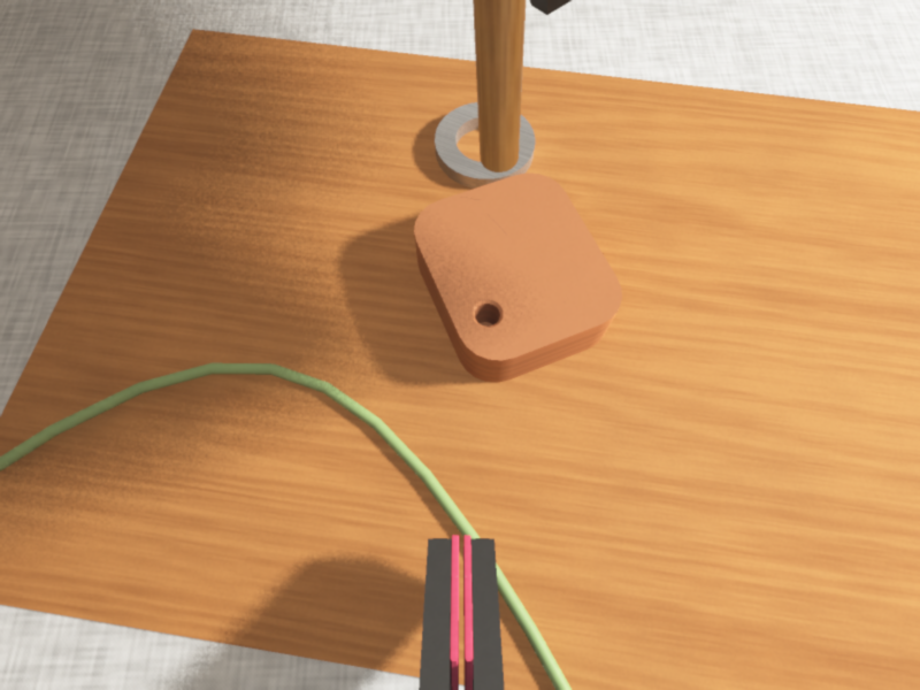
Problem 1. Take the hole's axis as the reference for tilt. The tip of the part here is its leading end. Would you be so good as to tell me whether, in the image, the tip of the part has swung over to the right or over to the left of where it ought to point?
It has swung 4° over to the right.
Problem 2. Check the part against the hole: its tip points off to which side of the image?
Right
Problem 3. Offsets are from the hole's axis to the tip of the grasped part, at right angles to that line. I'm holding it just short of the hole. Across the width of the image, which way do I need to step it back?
To the right.
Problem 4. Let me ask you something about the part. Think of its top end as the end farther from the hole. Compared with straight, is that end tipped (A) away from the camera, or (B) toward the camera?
B
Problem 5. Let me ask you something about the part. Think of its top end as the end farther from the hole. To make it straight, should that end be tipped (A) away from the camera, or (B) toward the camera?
A
